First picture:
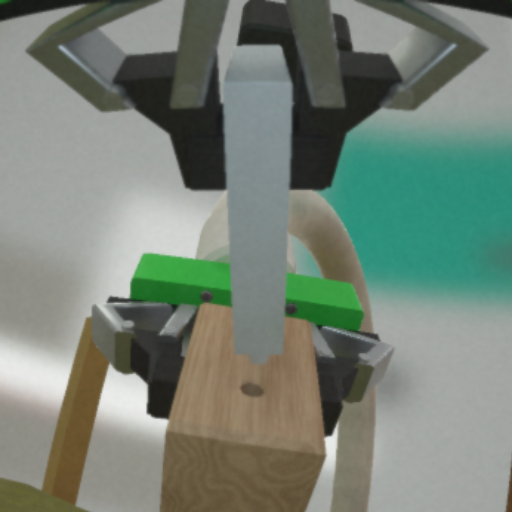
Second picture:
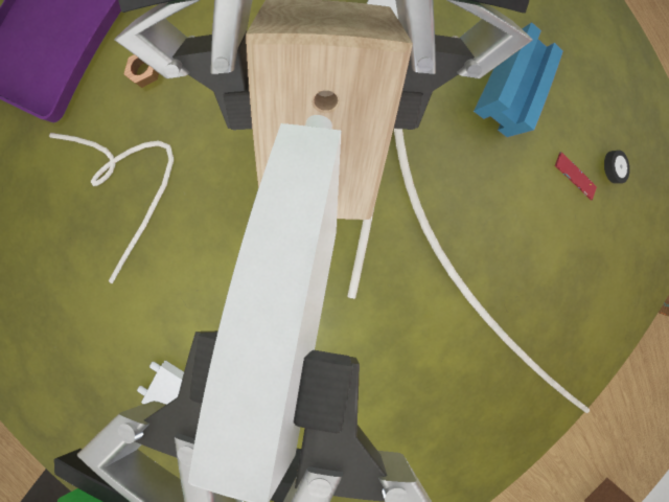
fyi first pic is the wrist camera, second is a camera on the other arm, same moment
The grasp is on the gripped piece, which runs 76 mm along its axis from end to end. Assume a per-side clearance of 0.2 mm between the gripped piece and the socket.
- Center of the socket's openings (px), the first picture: [254, 359]
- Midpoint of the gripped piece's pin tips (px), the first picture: [258, 322]
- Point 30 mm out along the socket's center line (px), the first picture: [273, 268]
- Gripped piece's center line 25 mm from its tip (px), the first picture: [258, 251]
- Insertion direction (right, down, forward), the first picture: [-0.18, 0.82, 0.54]
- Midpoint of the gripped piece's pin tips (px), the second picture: [320, 161]
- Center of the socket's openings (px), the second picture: [322, 145]
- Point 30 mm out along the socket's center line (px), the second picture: [322, 223]
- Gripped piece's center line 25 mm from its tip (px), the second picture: [300, 246]
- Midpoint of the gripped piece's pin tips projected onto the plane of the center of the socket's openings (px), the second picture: [320, 137]
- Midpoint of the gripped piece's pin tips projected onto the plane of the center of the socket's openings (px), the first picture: [252, 353]
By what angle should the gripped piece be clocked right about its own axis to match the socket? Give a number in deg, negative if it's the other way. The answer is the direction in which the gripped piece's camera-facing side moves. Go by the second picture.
+3
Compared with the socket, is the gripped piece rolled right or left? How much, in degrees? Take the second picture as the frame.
3 degrees left
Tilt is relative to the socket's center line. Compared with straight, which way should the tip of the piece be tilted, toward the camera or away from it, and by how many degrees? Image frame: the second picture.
Away from the camera, 12°
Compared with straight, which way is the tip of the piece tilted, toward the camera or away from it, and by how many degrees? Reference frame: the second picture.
Toward the camera, 12°
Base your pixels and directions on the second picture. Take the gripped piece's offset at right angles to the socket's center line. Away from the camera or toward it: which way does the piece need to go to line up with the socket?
away
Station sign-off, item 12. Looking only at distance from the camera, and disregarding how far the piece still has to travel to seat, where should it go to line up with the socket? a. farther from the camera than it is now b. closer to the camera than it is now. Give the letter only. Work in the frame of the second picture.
a
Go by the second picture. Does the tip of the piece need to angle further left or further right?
Further left
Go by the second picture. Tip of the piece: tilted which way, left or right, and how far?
11° to the right
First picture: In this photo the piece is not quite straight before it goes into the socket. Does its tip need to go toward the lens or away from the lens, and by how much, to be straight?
Toward the lens, 13°
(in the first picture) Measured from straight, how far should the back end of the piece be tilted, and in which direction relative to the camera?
13°, away from the camera
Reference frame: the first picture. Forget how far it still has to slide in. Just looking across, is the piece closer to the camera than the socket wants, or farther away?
farther away
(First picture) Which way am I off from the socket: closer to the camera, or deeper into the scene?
Deeper into the scene.
